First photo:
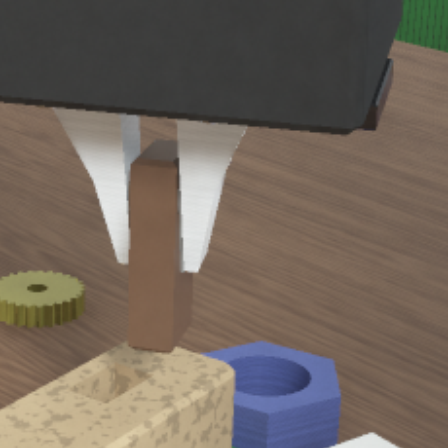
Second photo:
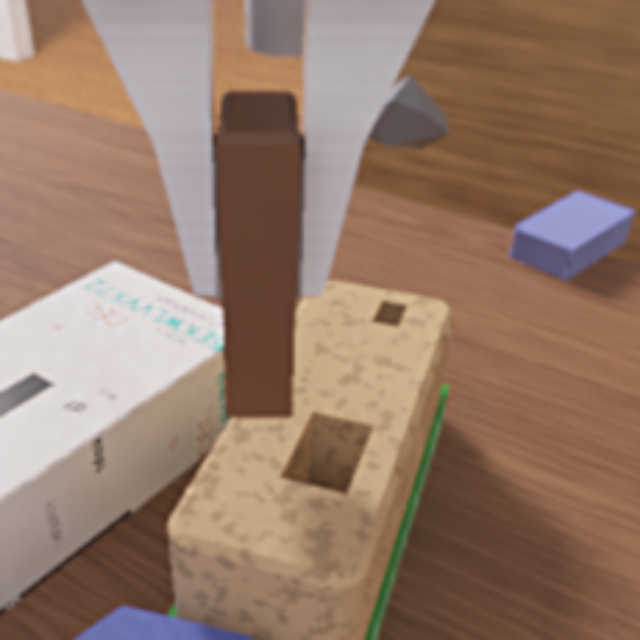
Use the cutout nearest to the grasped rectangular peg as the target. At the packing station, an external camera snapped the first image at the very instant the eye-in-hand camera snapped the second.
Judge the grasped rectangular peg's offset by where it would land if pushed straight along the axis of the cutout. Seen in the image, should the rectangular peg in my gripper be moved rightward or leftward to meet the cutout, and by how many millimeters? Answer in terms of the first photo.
Leftward, 12 mm

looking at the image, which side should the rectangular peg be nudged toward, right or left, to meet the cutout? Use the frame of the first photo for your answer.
left

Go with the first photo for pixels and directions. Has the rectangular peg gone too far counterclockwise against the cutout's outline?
Yes

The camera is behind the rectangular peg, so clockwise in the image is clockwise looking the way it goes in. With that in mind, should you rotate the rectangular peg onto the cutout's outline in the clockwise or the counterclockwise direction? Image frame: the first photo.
Rotate it in the clockwise direction.

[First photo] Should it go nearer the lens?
No
